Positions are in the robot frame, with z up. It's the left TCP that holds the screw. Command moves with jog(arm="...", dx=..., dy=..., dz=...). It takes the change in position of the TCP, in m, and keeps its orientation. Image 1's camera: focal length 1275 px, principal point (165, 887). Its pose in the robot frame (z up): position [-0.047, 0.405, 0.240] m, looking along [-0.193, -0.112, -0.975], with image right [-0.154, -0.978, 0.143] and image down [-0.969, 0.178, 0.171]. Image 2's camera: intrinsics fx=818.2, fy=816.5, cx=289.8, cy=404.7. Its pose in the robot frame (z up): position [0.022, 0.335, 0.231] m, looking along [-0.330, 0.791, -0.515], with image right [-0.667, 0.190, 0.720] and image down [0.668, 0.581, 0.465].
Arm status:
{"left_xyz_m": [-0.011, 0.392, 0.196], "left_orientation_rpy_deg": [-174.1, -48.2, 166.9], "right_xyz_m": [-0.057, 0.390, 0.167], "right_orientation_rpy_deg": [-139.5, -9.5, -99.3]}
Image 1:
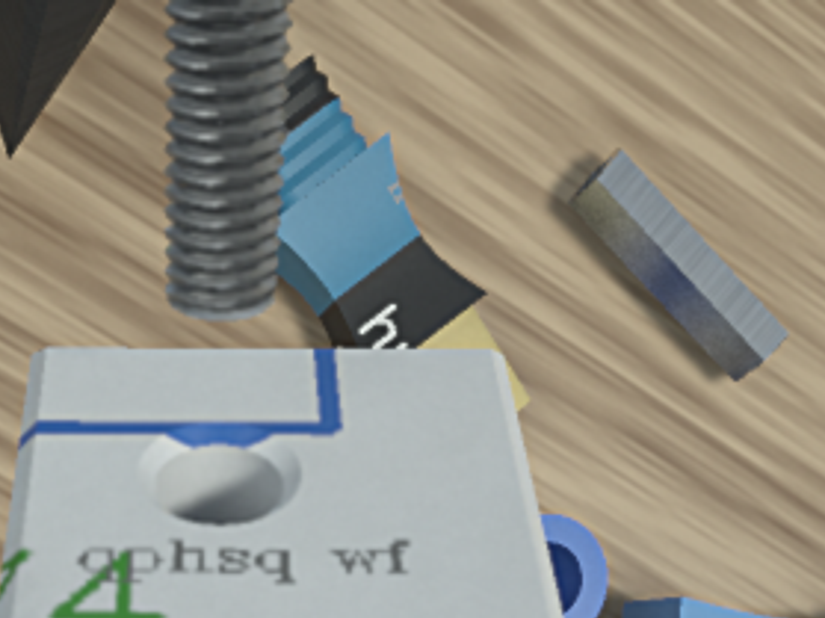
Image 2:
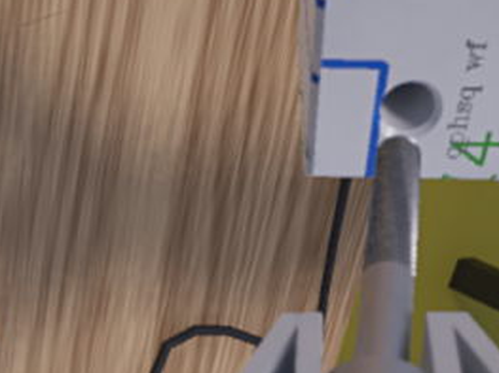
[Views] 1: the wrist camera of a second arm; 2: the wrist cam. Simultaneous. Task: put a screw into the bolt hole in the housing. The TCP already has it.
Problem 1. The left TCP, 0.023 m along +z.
jog(arm="left", dx=0.000, dy=0.000, dz=0.023)
